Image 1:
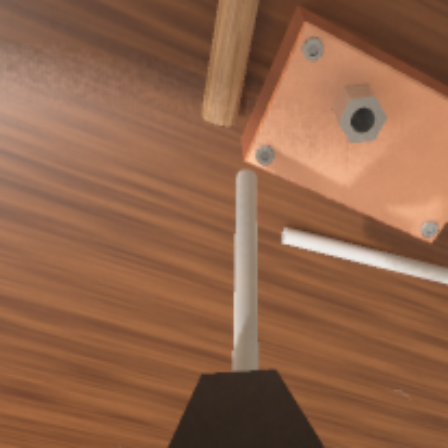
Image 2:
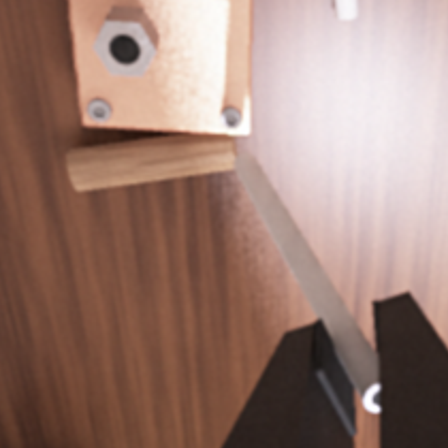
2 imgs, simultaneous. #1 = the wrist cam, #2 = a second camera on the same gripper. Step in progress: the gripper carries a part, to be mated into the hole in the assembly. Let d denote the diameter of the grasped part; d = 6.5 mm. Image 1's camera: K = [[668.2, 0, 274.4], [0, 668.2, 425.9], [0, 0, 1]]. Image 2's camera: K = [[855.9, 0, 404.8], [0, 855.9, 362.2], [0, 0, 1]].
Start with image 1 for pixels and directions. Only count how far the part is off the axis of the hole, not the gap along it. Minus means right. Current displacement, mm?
40 mm
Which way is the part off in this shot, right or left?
It's off to the left.
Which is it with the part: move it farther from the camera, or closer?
Move it closer to the camera, 4 mm.
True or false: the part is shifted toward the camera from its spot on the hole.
False
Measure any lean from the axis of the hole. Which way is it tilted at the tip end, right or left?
right
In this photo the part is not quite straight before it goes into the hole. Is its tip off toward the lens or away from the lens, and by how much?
Toward the lens, 11°
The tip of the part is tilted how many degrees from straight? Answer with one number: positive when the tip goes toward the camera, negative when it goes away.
+11°
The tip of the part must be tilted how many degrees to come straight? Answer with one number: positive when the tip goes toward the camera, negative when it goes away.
-11°
